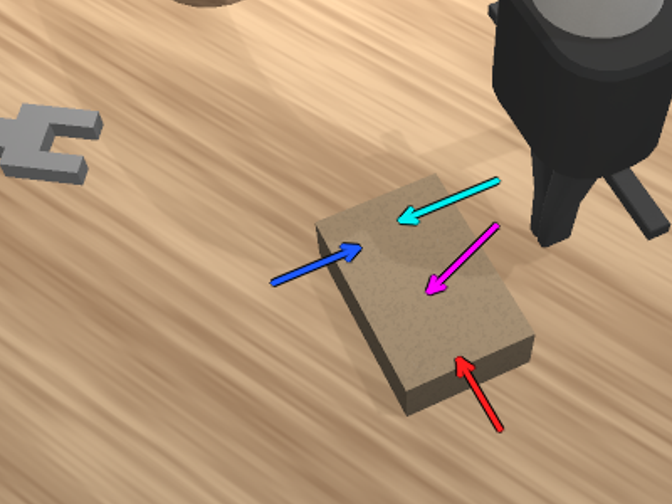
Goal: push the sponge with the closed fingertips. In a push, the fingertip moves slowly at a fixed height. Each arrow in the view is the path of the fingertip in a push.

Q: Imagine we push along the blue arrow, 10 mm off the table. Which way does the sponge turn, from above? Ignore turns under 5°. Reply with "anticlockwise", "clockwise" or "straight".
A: clockwise
